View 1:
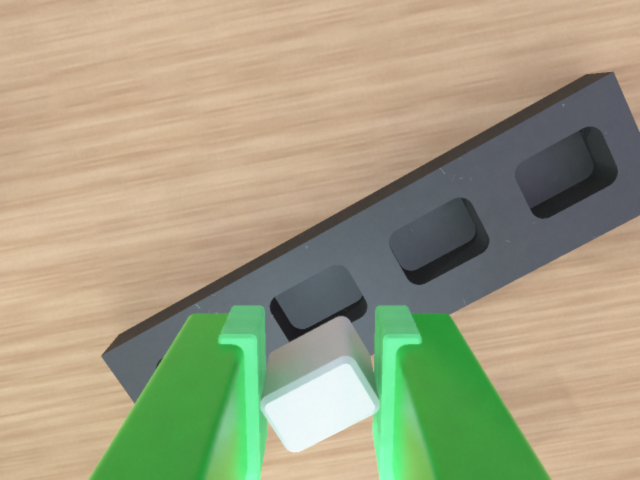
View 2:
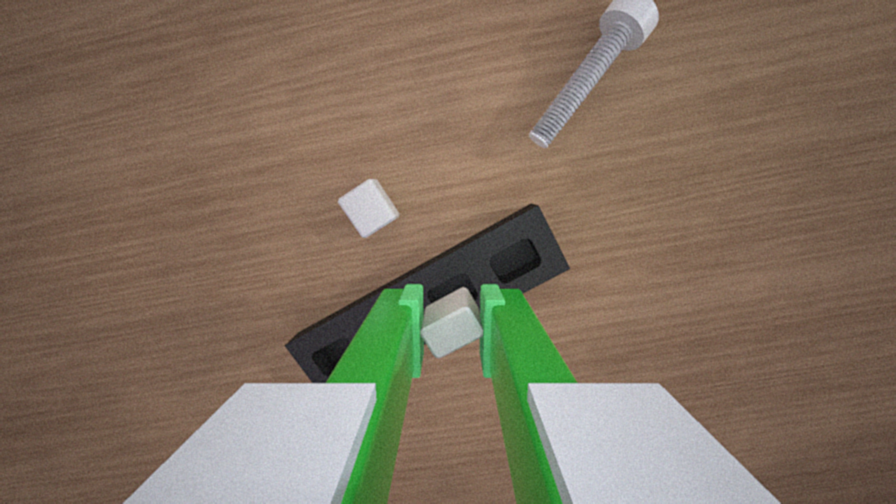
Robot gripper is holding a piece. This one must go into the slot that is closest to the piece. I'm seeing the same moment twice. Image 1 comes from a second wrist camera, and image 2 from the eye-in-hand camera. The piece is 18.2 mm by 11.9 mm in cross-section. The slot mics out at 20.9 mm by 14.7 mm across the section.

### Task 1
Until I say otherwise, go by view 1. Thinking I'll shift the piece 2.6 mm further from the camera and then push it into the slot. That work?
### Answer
No. That move goes the wrong way. Move the piece 2.6 mm nearer to the camera. Then push it straight in.

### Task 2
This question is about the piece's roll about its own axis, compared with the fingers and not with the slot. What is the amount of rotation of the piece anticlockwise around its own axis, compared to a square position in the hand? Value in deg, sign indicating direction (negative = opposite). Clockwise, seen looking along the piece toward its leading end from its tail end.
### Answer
30

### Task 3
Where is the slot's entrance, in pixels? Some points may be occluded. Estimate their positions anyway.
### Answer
(318, 307)

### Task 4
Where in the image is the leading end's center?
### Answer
(319, 356)

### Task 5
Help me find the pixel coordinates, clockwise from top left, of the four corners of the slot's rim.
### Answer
(264, 302), (342, 259), (372, 311), (295, 352)

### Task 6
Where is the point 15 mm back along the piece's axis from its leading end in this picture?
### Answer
(319, 393)

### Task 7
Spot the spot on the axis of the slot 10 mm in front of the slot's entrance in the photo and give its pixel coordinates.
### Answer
(318, 322)

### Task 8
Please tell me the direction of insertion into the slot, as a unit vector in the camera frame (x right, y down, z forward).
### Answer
[-0.01, -0.23, 0.97]

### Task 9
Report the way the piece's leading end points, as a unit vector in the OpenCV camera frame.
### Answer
[0.00, -0.23, 0.97]

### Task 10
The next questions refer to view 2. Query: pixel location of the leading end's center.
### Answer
(452, 309)

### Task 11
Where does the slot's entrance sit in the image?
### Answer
(452, 295)

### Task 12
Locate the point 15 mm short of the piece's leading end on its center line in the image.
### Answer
(451, 327)

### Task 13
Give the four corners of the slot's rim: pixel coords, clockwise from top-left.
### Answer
(424, 292), (464, 270), (480, 297), (440, 318)

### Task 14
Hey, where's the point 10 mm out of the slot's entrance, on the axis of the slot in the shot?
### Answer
(452, 303)

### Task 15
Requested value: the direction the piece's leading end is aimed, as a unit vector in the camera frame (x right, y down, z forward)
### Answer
[0.00, -0.21, 0.98]

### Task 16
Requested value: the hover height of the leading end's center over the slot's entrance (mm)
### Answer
21.8 mm

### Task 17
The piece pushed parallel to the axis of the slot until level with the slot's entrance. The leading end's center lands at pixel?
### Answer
(452, 289)

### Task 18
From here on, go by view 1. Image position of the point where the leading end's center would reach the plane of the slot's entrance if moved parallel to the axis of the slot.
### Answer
(319, 317)
